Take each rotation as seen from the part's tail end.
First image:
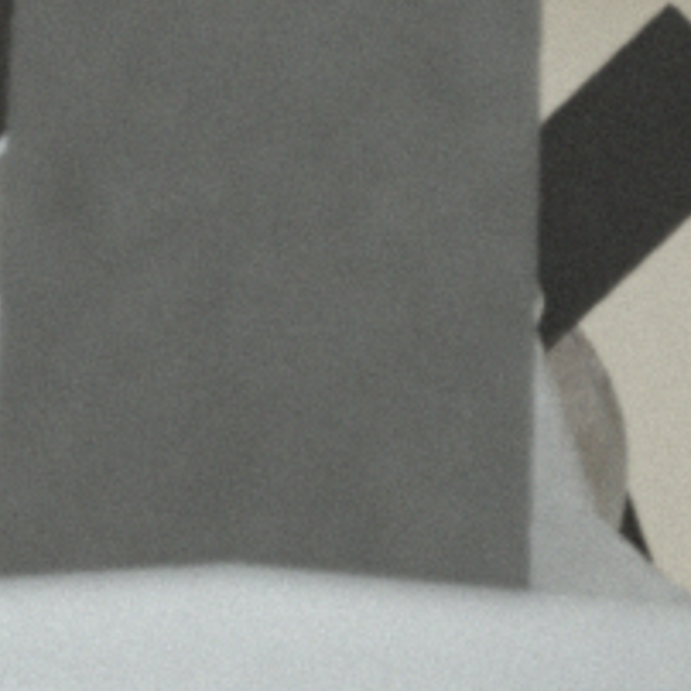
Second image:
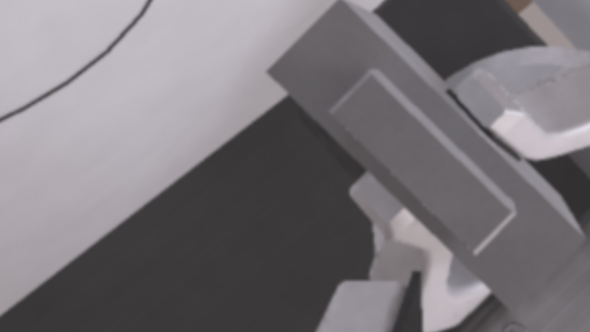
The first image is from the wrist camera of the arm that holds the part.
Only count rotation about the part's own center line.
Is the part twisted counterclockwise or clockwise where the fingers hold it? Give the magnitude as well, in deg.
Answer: Clockwise, 2°
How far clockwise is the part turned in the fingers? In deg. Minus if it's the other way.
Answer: 2
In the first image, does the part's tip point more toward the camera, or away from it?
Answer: Away
